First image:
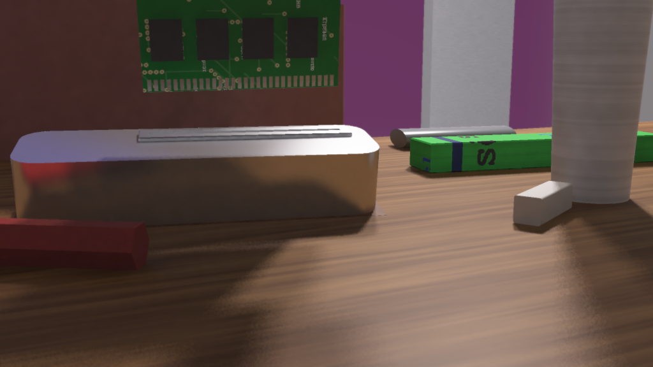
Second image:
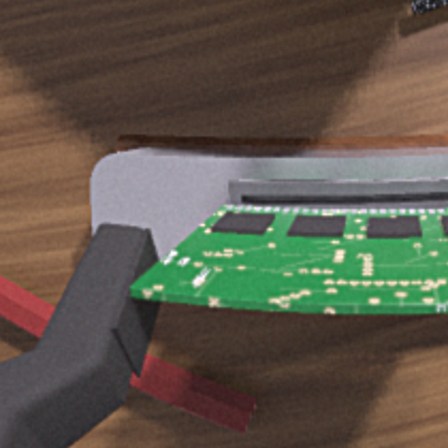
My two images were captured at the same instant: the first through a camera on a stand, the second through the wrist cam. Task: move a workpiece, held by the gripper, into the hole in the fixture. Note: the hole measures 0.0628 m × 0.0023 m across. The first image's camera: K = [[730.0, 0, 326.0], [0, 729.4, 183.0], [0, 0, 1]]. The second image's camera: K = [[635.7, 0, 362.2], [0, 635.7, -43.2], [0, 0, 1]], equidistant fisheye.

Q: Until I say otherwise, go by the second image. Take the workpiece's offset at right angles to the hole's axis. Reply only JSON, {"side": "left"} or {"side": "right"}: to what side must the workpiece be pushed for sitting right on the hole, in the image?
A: {"side": "right"}

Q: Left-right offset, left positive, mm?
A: 1.6 mm

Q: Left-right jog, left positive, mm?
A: -1.6 mm

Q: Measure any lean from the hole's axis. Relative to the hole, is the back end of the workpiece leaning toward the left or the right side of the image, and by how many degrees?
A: Toward the left side, 2 degrees

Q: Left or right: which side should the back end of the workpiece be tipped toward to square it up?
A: Right

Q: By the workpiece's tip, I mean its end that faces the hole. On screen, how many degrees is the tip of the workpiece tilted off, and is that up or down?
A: 3°, up
